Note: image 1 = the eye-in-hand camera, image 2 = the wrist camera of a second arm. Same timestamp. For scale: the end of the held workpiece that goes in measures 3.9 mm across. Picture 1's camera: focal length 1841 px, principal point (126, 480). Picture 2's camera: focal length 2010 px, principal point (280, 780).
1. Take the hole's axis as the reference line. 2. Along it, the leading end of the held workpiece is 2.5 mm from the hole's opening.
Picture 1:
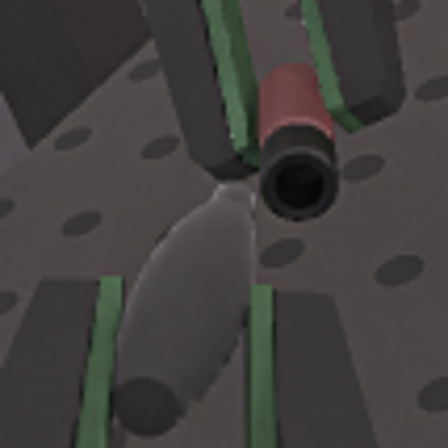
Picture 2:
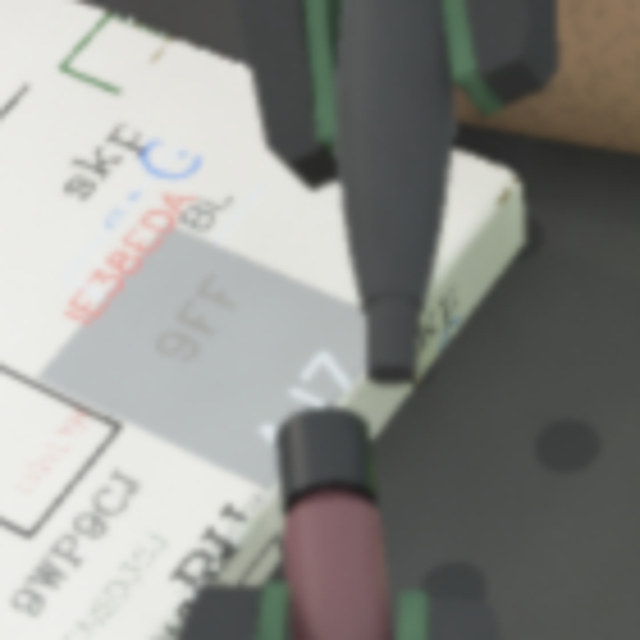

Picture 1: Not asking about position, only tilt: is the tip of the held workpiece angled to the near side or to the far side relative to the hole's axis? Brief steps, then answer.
Tip at (234, 202)
30 mm back along its center line: (173, 344)
If it were straight, that would be at (232, 364)
The difference has a component of 20.2 px to the near side
At about 12.17 px/mm, that's 20.2 / 12.17 = 1.7 mm
Its rear end leans asin(1.7 / 30) = 3° that way, so its tip points to the far side
Final answer: Far side
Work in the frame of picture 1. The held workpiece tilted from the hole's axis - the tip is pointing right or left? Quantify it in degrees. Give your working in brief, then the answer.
Tip at (234, 202)
30 mm back along its center line: (173, 344)
If it were straight, that would be at (232, 364)
The difference has a component of 58.7 px left
At about 13.71 px/mm, that's 58.7 / 13.71 = 4.3 mm
Its rear end leans asin(4.3 / 30) = 8° that way, so its tip points right
Final answer: 8 deg right
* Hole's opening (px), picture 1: (299, 186)
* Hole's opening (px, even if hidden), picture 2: (321, 427)
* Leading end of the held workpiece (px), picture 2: (391, 376)
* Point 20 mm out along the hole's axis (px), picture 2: (299, 198)
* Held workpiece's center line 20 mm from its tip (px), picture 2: (395, 128)
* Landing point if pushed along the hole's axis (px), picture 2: (394, 406)
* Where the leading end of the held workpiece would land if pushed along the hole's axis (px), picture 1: (234, 190)
